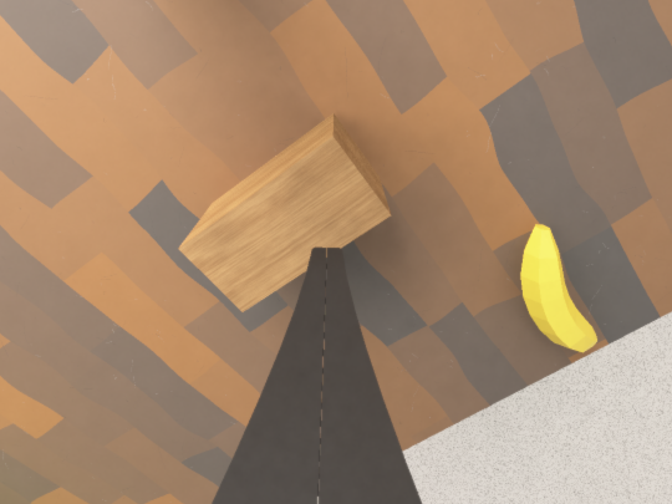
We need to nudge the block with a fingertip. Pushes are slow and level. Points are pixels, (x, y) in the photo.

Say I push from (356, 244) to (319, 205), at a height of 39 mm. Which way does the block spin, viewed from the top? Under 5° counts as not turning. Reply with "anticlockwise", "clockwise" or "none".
anticlockwise
